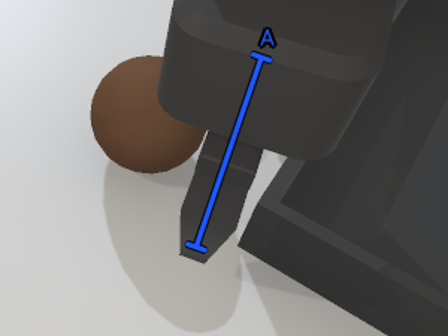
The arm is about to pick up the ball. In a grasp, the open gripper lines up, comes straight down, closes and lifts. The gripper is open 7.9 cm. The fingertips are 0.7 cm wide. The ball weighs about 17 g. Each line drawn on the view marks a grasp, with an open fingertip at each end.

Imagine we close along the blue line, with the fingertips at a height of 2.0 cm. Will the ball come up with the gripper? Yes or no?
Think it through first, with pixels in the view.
Open fingertips: (196, 247) and (261, 57)
Way in: clear.
Between the pads: nothing. They close 0.5 cm to the side of it.
Answer: No
